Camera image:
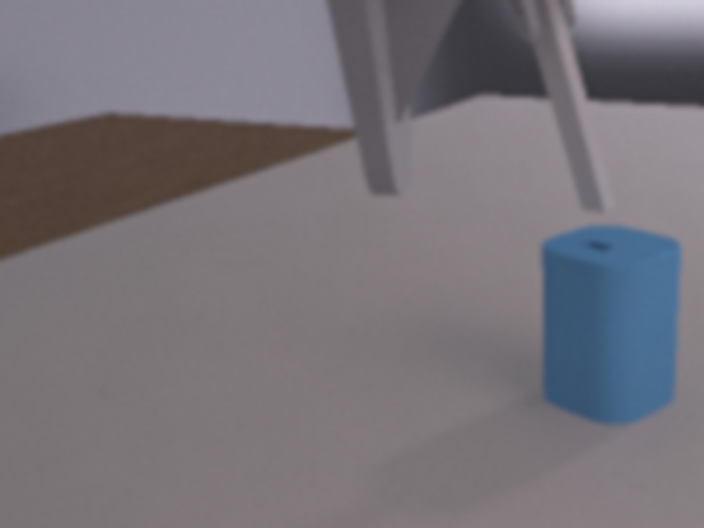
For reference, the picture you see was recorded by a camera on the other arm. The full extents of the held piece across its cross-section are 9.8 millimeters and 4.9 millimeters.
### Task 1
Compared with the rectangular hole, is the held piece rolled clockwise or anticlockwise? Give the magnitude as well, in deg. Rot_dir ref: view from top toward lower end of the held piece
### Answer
Can't tell exactly from this view: somewhere between 18° clockwise and 32° anticlockwise. A closer look or another angle would help.

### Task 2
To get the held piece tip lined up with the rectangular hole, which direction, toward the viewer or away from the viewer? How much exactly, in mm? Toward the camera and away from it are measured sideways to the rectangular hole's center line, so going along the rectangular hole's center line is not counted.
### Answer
Hard to tell from this view: probably between 4 mm toward and 12 mm away. I'd look again from closer, or from another side.

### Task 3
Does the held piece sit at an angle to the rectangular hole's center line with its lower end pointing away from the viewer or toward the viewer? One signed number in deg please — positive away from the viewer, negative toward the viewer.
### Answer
10

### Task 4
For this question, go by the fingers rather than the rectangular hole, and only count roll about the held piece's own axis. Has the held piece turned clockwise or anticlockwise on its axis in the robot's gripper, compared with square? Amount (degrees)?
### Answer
Can't tell exactly from this view: somewhere between 9° clockwise and 42° anticlockwise. A closer look or another angle would help.

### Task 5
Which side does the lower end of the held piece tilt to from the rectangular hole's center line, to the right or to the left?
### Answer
right

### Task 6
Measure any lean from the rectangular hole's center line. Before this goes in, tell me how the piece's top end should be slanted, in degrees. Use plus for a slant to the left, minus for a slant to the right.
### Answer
-15°

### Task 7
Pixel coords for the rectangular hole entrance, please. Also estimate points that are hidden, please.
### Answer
(596, 245)

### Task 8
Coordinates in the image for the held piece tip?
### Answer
(598, 207)

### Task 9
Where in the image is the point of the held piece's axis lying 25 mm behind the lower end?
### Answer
(576, 131)

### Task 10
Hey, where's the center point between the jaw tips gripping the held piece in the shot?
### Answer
(549, 33)

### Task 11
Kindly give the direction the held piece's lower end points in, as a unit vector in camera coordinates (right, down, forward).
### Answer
[0.26, 0.81, 0.52]

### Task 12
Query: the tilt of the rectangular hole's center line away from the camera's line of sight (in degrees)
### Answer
73

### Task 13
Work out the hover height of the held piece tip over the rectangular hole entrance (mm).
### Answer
13

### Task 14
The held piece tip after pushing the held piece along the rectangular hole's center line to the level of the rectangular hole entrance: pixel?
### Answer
(598, 247)
